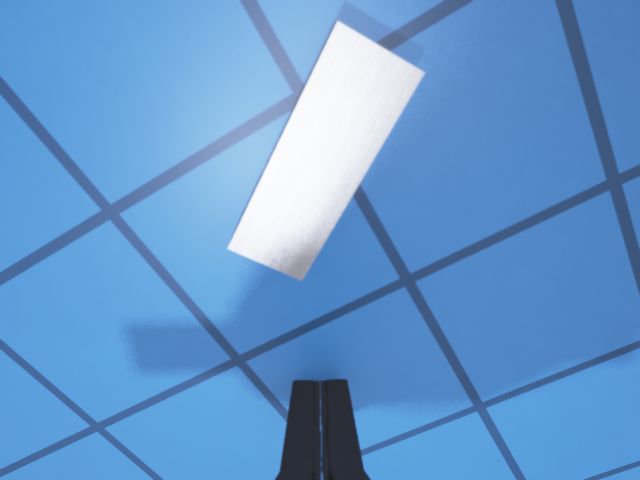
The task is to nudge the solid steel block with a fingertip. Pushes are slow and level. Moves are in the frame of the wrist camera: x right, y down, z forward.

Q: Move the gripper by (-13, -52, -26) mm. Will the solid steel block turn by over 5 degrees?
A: Yes.

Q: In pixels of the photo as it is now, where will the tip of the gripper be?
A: (271, 243)

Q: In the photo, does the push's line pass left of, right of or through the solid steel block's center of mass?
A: Left of it

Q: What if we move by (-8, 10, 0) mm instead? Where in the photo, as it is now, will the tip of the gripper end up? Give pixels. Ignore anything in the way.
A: (296, 439)

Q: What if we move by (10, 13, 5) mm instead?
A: (351, 441)
